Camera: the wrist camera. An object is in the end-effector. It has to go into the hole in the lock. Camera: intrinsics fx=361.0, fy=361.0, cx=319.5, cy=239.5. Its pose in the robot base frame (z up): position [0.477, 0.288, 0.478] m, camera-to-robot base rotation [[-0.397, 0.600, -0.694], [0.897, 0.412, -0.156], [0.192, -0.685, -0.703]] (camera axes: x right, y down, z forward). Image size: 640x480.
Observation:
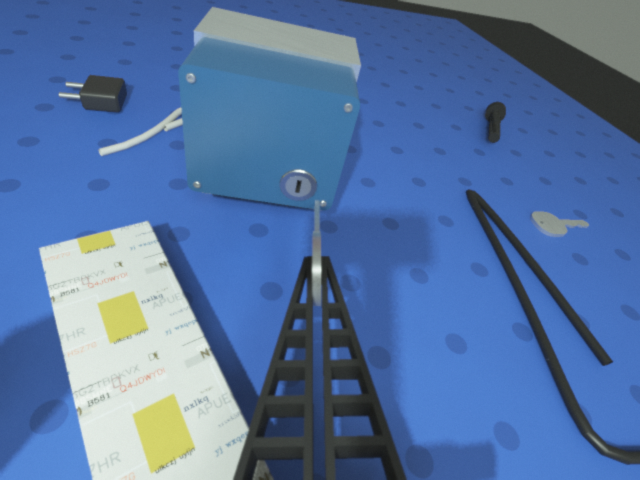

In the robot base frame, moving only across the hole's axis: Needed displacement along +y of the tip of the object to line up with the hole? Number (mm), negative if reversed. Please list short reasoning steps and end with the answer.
Move right ≈ -10.3 mm, along [-0.40, 0.91, 0.14]
Move farther from the camera ≈ 8.5 mm, along [-0.06, 0.13, -0.99]
y: -10.3 × 0.91 + 8.5 × 0.13 = -8.3 mm
=> -8.3

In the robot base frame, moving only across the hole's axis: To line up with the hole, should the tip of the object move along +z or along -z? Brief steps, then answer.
Move right ≈ -10.3 mm, along [-0.40, 0.91, 0.14]
Move farther from the camera ≈ 8.5 mm, along [-0.06, 0.13, -0.99]
z: -10.3 × 0.14 + 8.5 × -0.99 = -9.9 mm
=> -z

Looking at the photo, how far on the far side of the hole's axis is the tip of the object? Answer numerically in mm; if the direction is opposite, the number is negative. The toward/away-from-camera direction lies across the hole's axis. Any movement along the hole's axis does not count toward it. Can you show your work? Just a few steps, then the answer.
Tip at [317, 203], hole at [298, 186]
Gap along the axis ≈ 24.1 mm
Pushed straight in, it lands at [317, 175]
Its miss has a component of 12.5 px closer to the camera
Scale that way ≈ 1.47 px/mm
Offset = 12.5 / 1.47 = 8.5 mm
=> -8.5

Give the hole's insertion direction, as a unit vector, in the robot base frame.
[-0.91, -0.40, 0.00]

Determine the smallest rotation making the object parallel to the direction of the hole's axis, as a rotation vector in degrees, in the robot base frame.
[-1, 2, 0]

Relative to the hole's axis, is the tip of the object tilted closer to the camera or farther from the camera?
Farther
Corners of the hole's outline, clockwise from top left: [297, 179], [301, 180], [299, 193], [294, 192]
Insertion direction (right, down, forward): [0.00, -0.72, 0.70]
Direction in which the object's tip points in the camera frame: [0.00, -0.69, 0.73]
